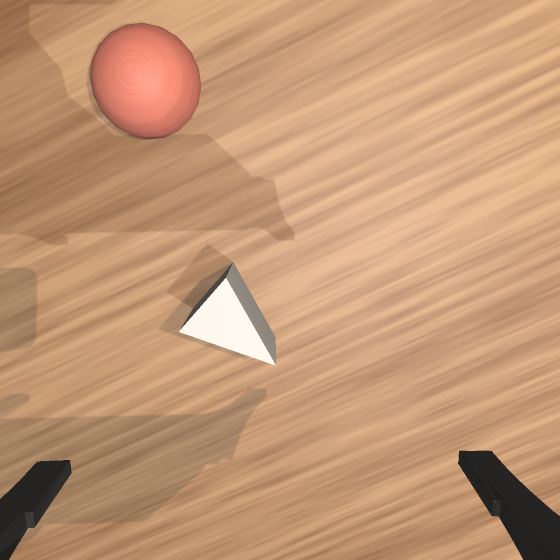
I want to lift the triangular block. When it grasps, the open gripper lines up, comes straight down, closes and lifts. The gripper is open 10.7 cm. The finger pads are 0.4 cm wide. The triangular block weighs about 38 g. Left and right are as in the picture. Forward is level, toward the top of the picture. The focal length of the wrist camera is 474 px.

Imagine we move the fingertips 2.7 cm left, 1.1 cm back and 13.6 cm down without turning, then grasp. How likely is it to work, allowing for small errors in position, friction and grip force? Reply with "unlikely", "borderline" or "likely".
likely

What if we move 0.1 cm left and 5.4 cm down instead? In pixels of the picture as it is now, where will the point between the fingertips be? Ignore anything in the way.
(265, 379)

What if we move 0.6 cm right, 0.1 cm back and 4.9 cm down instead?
(284, 386)
